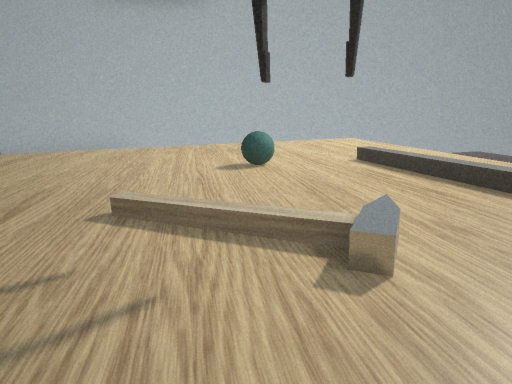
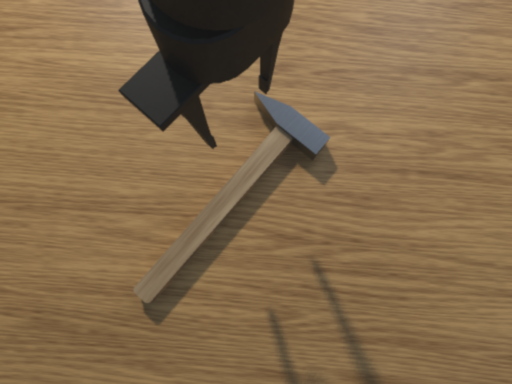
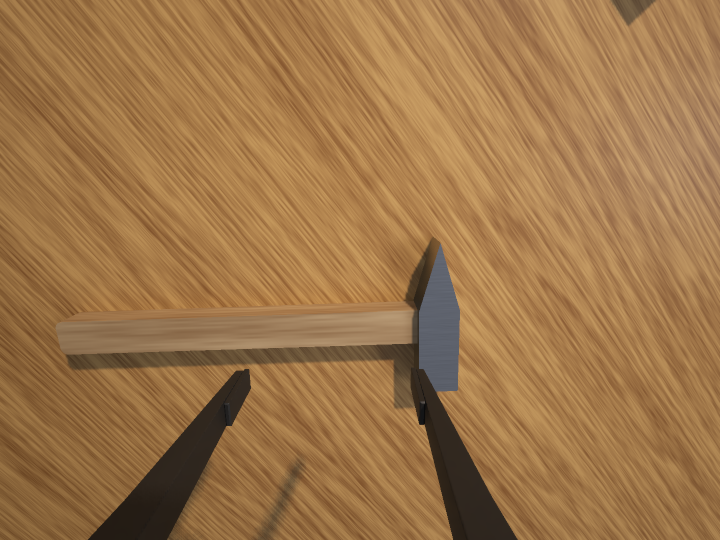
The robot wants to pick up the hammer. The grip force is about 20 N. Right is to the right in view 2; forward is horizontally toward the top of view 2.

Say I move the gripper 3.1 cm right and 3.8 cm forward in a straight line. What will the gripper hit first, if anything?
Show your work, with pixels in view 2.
Path of the gripper's tip: (238, 116) to (282, 64)
Height above the table: 9.4 cm to 9.4 cm
Nothing is in the way.
Answer: Nothing
